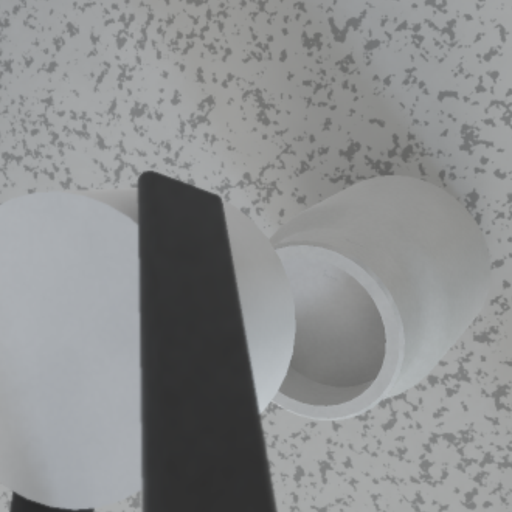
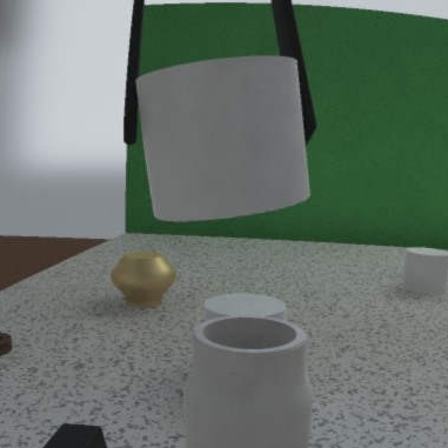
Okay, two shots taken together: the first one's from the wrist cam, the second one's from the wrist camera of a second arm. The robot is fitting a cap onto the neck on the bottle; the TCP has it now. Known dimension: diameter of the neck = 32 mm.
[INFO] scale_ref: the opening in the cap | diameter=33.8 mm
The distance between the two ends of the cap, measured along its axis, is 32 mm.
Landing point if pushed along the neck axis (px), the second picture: x=228, y=349

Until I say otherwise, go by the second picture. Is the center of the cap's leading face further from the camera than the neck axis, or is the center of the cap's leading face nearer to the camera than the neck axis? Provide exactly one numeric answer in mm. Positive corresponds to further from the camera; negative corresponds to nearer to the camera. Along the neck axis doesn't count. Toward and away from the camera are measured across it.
-13

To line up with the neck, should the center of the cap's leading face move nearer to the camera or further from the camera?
Further

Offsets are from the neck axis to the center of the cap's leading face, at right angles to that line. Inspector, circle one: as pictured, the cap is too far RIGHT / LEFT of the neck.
Left

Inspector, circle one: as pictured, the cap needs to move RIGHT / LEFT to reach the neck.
Right
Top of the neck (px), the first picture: x=310, y=332
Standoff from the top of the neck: 36 mm

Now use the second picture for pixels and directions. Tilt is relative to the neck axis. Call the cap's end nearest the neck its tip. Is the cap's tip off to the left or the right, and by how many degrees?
The right, 9°
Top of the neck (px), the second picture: x=249, y=332
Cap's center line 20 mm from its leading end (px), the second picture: x=221, y=119

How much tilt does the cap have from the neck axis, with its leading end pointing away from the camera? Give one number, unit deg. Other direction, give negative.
4

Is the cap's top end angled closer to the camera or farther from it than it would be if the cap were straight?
It's angled closer to the camera.
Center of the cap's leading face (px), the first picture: x=171, y=314
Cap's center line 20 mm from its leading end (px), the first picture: x=103, y=335
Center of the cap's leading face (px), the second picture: x=232, y=204
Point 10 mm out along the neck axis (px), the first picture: x=287, y=350
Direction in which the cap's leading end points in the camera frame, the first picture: [0.49, -0.03, 0.87]
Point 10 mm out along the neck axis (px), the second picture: x=250, y=297
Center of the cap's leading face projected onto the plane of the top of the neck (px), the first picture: x=273, y=255

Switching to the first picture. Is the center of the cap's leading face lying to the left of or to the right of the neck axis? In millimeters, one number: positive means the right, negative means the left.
-7
